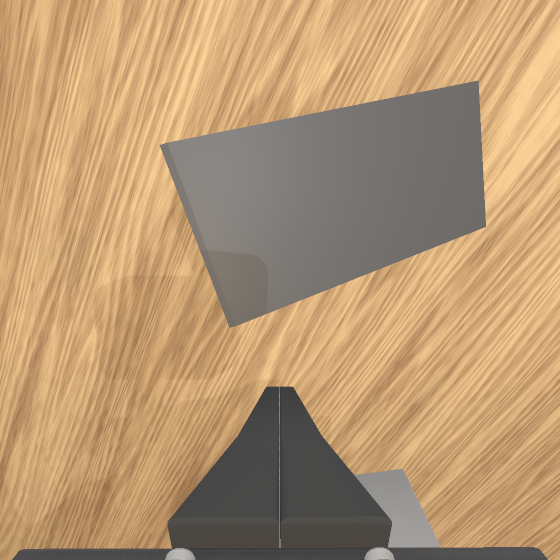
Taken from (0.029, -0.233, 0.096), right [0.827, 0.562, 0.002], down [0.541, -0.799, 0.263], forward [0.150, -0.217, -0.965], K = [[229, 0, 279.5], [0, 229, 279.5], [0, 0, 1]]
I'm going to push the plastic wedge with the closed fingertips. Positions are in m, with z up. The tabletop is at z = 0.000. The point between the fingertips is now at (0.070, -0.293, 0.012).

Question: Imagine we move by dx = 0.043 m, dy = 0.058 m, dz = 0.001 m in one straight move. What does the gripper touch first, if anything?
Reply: Nothing
